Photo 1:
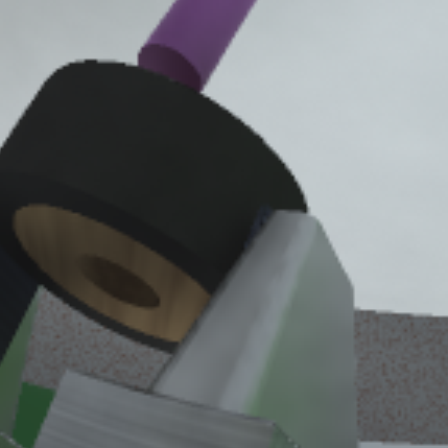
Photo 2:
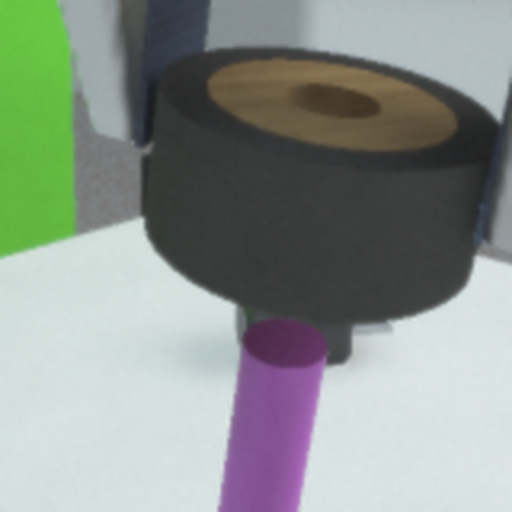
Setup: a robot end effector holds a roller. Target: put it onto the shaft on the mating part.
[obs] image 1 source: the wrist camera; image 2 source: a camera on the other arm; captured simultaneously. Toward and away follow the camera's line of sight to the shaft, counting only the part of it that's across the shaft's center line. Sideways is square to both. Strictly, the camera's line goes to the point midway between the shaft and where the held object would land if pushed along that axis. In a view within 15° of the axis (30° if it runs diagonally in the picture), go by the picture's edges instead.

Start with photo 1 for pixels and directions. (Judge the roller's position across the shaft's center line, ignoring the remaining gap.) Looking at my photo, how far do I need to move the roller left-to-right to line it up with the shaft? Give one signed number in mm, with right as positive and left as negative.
-6.3 mm
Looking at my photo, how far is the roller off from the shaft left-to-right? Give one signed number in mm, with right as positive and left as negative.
+6.3 mm
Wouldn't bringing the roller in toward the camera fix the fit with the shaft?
Yes
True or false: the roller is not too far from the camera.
False
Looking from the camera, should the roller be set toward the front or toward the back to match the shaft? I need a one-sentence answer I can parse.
It should be set toward the front.
